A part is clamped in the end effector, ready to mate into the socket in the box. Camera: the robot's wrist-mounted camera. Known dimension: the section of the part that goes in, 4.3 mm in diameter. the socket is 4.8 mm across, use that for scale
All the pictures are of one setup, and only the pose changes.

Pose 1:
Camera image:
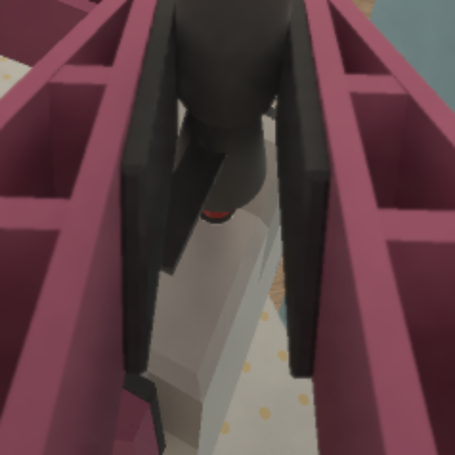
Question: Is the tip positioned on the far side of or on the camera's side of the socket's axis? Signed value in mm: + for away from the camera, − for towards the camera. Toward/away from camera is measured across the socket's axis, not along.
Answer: 0.0
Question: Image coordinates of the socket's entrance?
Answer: (216,201)
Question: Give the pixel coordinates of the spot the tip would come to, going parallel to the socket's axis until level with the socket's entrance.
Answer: (216,201)

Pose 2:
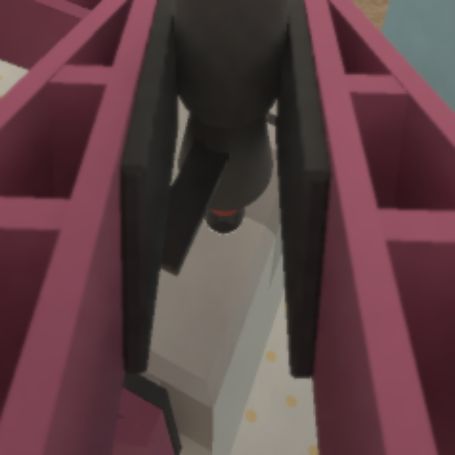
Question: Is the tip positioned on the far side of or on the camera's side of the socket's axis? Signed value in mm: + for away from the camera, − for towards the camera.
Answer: 0.0
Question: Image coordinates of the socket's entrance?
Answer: (223,211)
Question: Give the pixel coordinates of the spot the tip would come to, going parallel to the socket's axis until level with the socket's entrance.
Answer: (223,211)

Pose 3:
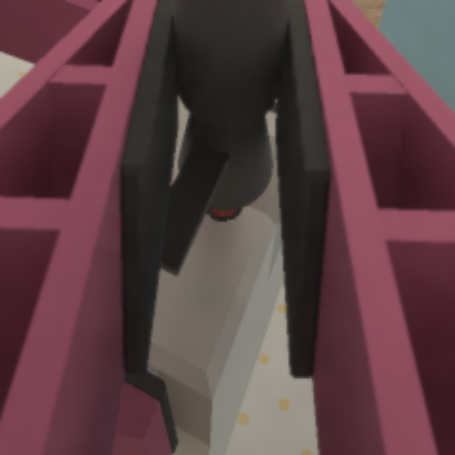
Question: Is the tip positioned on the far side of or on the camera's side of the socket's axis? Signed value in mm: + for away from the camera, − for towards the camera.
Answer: 0.1
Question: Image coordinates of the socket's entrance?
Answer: (223,199)
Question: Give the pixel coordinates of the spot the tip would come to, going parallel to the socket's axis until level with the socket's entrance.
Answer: (224,198)
